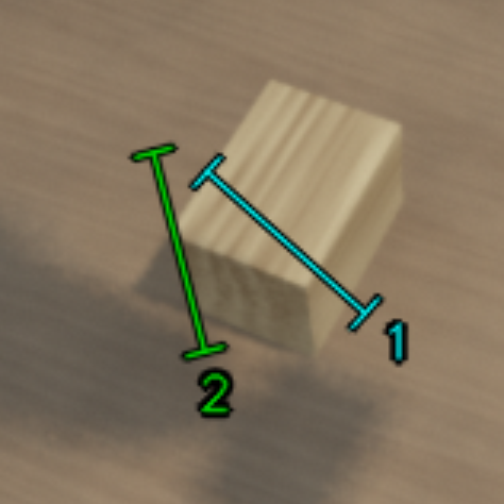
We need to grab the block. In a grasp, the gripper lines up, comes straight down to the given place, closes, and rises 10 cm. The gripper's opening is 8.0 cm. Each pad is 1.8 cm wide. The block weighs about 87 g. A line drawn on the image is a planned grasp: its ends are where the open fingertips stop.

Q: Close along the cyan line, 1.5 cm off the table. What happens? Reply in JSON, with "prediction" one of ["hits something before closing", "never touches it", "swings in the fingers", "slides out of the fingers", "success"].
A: {"prediction": "success"}
